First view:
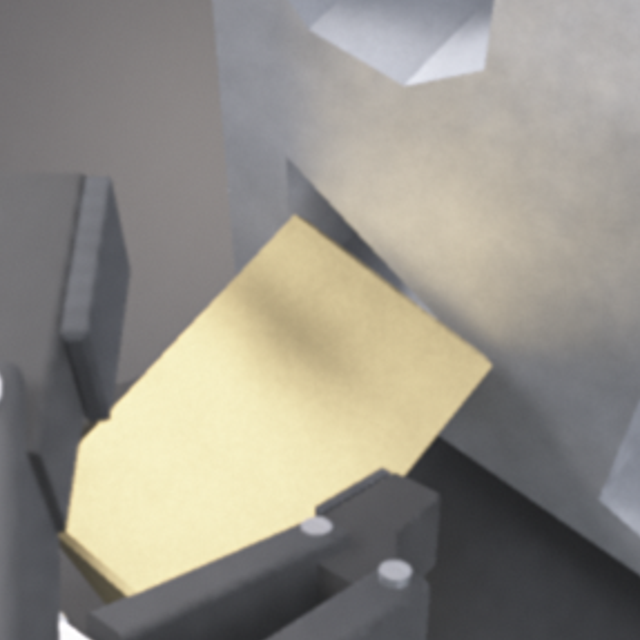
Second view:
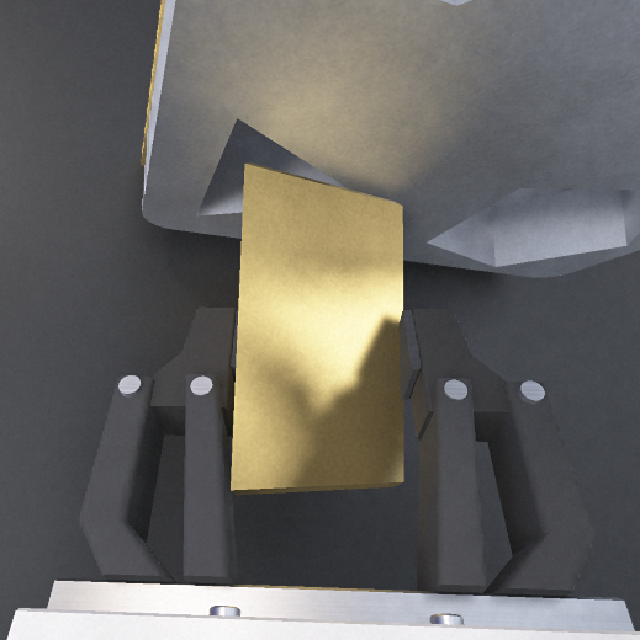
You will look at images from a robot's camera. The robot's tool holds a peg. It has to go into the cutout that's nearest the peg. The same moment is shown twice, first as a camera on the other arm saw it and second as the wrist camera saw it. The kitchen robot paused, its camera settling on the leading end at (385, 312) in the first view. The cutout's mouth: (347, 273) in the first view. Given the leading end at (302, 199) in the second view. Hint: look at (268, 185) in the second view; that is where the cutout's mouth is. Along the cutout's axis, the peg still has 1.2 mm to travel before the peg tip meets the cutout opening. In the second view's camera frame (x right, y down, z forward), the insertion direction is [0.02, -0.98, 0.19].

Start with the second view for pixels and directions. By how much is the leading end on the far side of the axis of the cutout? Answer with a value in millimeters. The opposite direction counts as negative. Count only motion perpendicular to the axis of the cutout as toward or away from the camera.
5.2
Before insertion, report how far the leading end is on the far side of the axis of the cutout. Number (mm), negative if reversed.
5.2
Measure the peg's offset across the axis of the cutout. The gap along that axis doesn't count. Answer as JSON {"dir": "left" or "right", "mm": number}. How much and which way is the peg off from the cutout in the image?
{"dir": "right", "mm": 8.5}
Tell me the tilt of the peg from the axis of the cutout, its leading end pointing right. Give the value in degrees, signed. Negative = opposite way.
1
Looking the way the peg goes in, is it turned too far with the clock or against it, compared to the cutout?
Against it
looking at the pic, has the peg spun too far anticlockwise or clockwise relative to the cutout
anticlockwise
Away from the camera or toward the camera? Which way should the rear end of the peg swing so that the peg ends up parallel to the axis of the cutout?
toward
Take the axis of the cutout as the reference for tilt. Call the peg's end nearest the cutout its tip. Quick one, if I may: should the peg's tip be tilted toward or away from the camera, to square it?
Away
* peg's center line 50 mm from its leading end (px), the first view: (207, 517)
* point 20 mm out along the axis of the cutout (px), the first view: (278, 347)
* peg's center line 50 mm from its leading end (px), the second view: (297, 397)
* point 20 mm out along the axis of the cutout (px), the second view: (267, 263)
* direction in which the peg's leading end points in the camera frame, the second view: [0.03, -0.99, 0.14]
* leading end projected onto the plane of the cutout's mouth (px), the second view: (302, 195)
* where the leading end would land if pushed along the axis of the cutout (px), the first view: (389, 307)
